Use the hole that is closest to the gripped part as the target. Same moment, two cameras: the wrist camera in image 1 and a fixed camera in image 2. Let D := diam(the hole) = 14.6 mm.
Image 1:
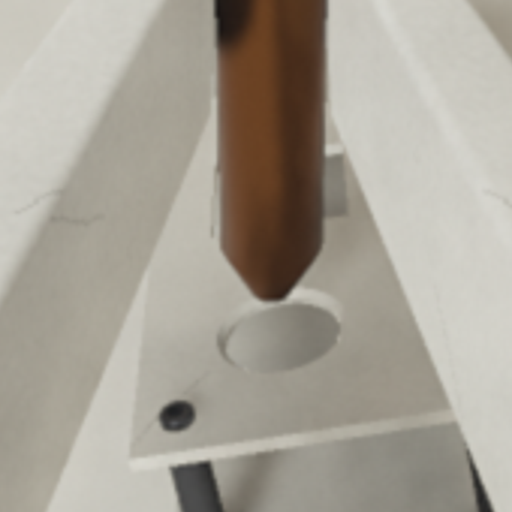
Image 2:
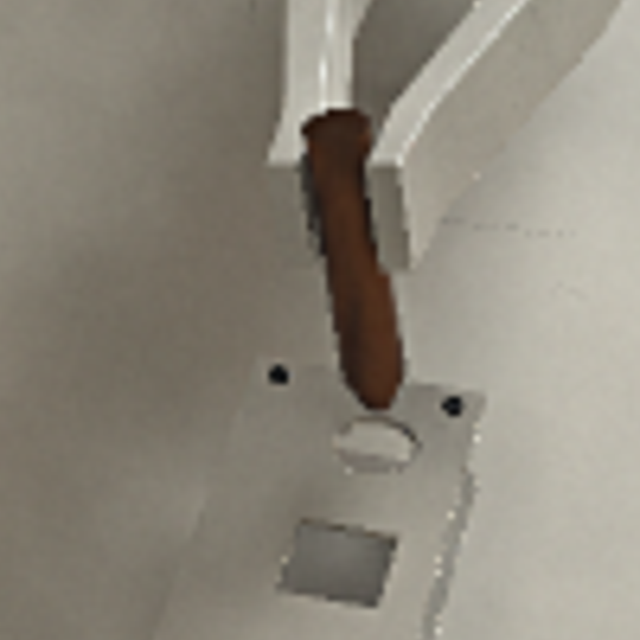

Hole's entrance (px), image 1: (281, 329)
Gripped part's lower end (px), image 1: (271, 289)
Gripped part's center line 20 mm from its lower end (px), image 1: (271, 154)
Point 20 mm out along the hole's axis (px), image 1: (250, 193)
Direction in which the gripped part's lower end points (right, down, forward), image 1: [0.00, 0.87, 0.48]
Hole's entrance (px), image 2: (375, 445)
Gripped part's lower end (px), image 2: (379, 405)
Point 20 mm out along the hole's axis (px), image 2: (379, 368)
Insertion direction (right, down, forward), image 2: [0.01, 0.68, 0.73]
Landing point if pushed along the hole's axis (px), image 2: (377, 435)
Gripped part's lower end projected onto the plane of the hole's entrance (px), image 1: (283, 342)
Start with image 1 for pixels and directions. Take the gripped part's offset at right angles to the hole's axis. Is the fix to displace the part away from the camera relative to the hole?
Yes
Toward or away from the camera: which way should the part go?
Away from the camera
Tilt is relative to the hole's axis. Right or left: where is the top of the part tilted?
right
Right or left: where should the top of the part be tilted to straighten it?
left
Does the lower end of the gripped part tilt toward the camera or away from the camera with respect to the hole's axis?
Away
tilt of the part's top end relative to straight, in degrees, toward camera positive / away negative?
+6.9°
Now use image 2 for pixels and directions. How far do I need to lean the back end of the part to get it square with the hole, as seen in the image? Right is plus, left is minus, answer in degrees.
9.6°
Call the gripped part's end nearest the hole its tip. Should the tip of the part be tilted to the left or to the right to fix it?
The tip should be tilted to the left.
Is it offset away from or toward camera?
Away
